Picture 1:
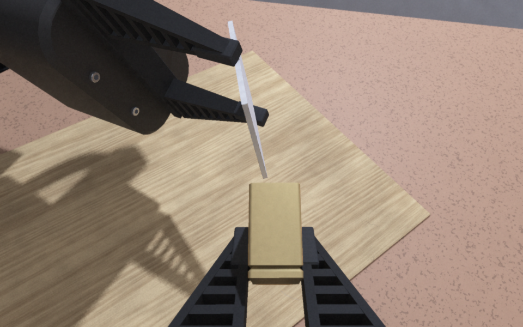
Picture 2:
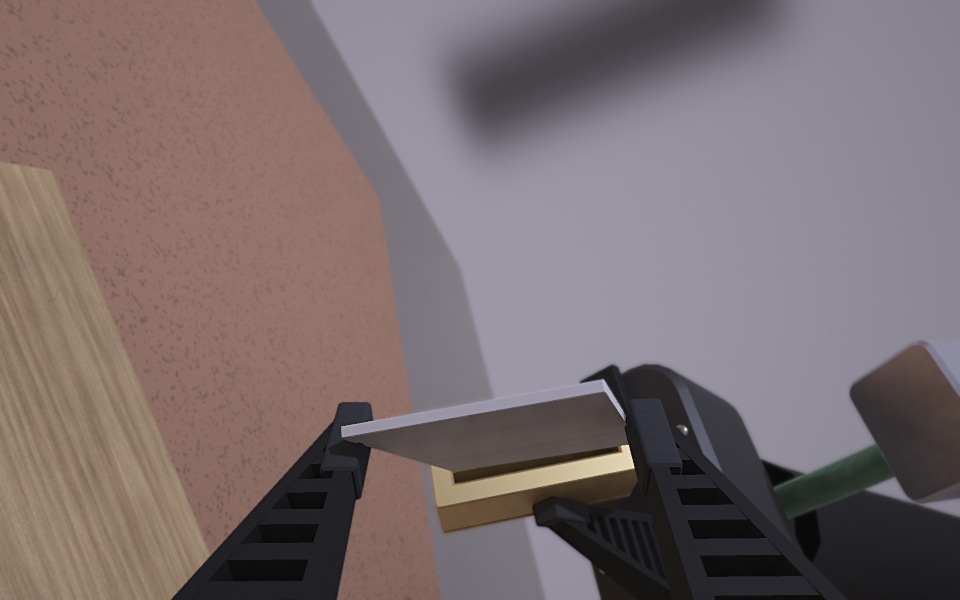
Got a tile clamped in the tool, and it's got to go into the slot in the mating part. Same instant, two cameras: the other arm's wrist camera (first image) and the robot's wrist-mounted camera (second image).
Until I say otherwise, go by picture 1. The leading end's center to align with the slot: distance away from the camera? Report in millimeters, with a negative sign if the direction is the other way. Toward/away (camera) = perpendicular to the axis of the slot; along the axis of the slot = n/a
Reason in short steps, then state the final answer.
Picture 1: leading end at (256, 146), slot at (273, 204)
Picture 2: leading end at (542, 453), slot at (536, 461)
Let g be the gap along the axis, d the offset away from picture 1's camera, and s the offset to the right in picture 1
s ≈ -6.6 mm
In picture 1 it looks 23.0 mm out along the axis: 0.98 g - 0.22 d - 0.01 s = 23.0
In picture 2 it looks 1.1 mm across the axis (right is positive): -0.93 d - 0.38 s = 1.1
Solving: g = 23.7 mm, d = 1.5 mm
Final answer: -1.5
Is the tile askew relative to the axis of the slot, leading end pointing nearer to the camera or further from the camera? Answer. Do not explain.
nearer
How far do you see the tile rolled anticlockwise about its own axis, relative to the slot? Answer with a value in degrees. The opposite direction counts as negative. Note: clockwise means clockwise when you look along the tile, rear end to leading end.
-7
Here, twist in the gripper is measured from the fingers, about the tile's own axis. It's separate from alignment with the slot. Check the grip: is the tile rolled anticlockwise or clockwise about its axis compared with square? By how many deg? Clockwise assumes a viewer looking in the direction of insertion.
anticlockwise, 6°
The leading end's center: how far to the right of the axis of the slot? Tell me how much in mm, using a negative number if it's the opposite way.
-6.6
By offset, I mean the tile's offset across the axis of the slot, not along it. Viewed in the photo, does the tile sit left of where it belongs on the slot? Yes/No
Yes
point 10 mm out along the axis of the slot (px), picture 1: (273, 178)
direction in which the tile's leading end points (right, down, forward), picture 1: [0.15, 0.77, -0.62]
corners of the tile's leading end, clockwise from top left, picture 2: (452, 463), (637, 434), (639, 443), (453, 471)
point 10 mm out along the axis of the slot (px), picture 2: (538, 447)
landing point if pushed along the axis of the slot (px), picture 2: (537, 485)
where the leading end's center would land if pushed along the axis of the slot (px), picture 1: (255, 205)
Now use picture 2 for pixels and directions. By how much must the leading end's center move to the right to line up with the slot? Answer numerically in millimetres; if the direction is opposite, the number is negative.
-1.1
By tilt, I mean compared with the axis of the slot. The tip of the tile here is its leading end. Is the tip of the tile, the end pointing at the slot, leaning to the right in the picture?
Yes
